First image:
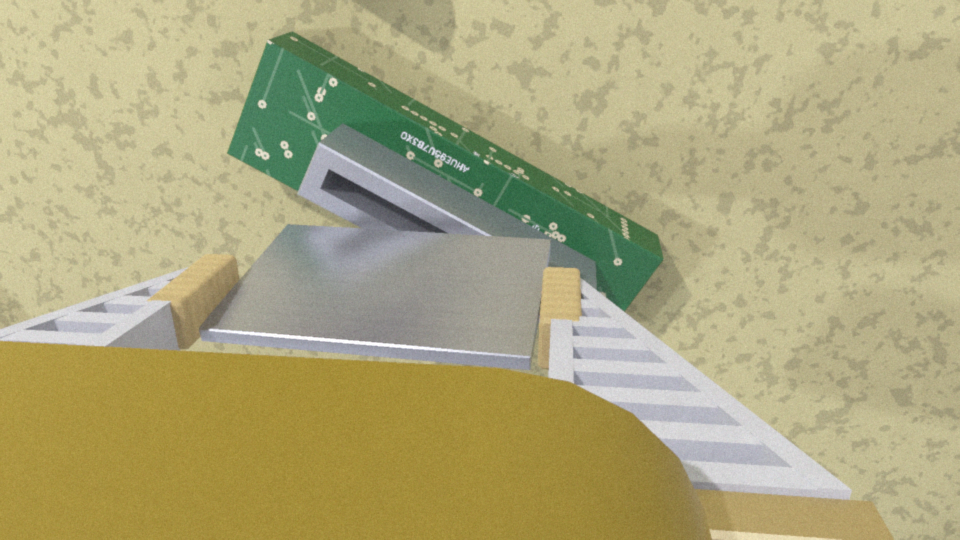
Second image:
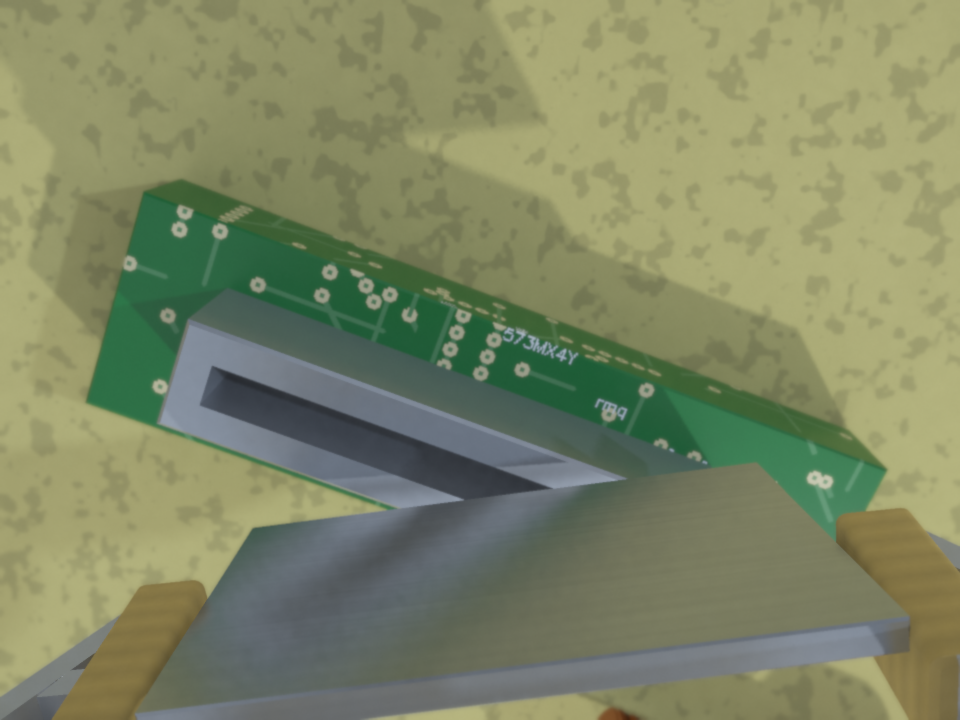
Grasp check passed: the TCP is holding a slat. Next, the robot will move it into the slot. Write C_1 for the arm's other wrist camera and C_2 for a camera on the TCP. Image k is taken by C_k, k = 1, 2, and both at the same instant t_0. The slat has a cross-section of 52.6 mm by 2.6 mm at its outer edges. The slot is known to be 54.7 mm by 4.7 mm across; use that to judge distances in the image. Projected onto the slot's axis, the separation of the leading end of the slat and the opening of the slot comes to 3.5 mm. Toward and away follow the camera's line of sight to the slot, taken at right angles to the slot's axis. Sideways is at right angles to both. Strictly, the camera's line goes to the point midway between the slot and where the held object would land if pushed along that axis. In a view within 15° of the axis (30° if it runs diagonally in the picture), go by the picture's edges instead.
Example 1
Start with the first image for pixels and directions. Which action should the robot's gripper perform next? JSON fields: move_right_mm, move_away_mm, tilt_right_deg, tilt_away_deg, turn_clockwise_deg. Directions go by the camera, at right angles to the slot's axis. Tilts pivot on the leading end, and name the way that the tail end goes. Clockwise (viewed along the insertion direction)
{"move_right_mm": 6.1, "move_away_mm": 0.2, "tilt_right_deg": 0, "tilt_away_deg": -6, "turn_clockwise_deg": 28}
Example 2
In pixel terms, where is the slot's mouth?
(446,244)
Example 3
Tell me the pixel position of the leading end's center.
(415,236)
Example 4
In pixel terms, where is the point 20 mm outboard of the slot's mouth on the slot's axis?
(427,290)
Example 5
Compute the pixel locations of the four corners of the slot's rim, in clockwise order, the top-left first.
(328,168), (570,299), (558,316), (319,188)
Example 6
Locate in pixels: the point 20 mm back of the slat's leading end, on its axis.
(387,292)
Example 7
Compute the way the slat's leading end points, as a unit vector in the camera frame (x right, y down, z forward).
[0.17, -0.52, 0.84]
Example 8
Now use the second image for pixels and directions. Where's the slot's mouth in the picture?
(450,473)
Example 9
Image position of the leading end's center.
(504,506)
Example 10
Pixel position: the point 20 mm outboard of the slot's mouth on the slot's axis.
(439,565)
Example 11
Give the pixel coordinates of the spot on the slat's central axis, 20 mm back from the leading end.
(512,586)
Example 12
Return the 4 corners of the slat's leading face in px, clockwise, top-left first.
(253,526), (755,461), (757,485), (257,550)
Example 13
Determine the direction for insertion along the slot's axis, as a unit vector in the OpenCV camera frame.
[0.02, -0.29, 0.96]
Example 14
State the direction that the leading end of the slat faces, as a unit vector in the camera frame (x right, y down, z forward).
[-0.01, -0.19, 0.98]
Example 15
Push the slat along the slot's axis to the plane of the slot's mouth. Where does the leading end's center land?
(504,492)
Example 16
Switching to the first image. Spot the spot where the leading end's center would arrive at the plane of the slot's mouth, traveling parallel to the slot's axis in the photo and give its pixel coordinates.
(419,230)
